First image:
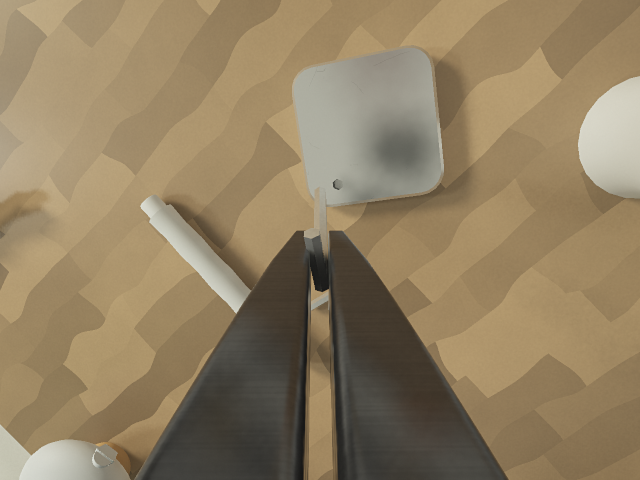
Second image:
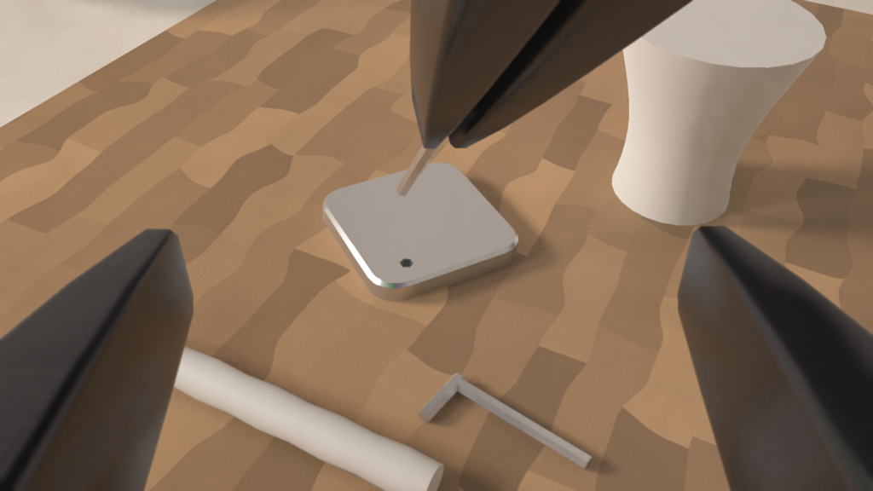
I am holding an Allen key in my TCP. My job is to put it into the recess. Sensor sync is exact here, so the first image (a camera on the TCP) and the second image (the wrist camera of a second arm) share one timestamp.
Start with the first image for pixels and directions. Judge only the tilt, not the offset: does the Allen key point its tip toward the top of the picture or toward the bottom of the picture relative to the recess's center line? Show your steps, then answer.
Tip at (320, 191)
30 mm back along its center line: (321, 265)
If it were straight, that would be at (292, 204)
The difference has a component of 63.6 px toward the bottom of the picture
At about 4.83 px/mm, that's 63.6 / 4.83 = 13.2 mm
Its rear end leans asin(13.2 / 30) = 26° that way, so its tip points toward the top of the picture
So: up

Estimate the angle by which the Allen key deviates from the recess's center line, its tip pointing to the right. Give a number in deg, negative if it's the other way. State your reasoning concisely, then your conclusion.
Tip at (320, 191)
30 mm back along its center line: (321, 265)
If it were straight, that would be at (292, 204)
The difference has a component of 24.2 px to the right
At about 4.82 px/mm, that's 24.2 / 4.82 = 5.0 mm
Its rear end leans asin(5.0 / 30) = 10° that way, so its tip points to the left
So: -10
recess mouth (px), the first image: (337, 184)
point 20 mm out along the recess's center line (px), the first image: (327, 189)
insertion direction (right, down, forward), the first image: [0.18, -0.20, 0.96]
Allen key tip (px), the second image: (402, 191)
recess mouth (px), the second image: (406, 263)
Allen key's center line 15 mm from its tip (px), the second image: (422, 158)
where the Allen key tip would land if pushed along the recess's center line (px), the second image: (401, 264)
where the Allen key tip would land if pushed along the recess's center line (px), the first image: (333, 185)

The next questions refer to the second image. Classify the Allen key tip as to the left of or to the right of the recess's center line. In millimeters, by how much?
left, 1.3 mm

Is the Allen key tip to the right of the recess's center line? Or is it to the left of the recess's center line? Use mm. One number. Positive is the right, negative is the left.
-1.3
